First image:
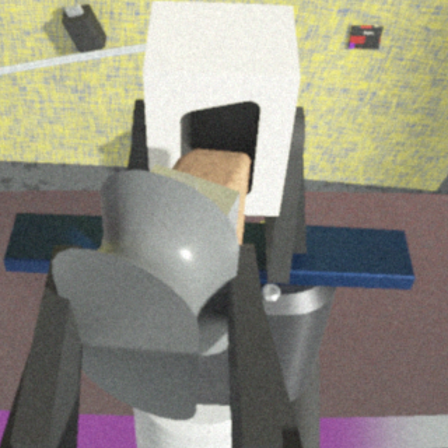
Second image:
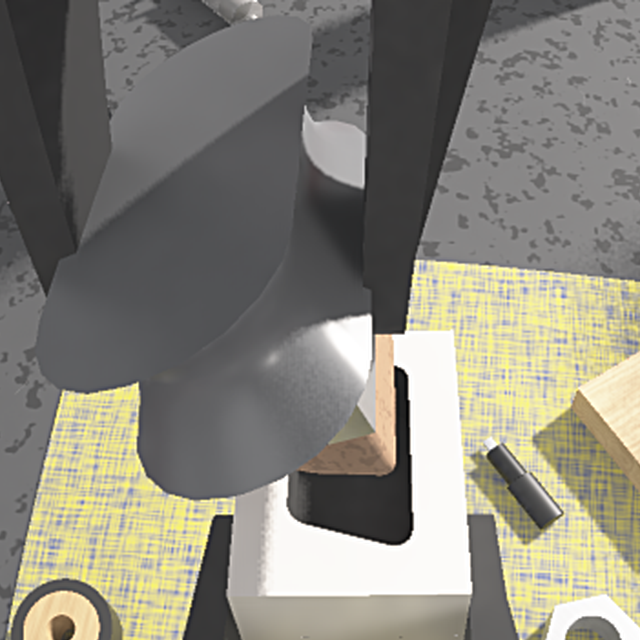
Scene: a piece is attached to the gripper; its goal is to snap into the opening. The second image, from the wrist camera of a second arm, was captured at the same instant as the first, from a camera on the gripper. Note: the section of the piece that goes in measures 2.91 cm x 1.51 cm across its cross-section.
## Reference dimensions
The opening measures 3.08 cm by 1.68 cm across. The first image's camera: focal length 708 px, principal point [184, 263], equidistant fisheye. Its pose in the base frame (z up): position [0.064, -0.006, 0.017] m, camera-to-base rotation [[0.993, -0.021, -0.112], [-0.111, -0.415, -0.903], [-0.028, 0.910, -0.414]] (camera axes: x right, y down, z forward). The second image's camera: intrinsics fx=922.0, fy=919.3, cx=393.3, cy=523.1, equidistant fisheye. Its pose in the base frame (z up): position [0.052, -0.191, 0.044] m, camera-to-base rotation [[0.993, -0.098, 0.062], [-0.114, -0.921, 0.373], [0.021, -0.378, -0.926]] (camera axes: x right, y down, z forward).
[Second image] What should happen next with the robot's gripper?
Tilt the piece's rear end 21° right, pivoting on its leading end. Then guide it straight in.
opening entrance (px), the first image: [218, 150]
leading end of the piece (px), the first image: [218, 186]
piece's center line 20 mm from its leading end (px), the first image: [179, 258]
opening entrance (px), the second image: [350, 449]
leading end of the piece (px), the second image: [348, 405]
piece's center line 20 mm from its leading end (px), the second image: [279, 303]
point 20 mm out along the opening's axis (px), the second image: [344, 352]
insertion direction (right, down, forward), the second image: [0.00, 0.52, 0.85]
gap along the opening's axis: 9.9 mm
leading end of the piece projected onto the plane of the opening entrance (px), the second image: [351, 451]
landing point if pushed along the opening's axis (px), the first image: [219, 151]
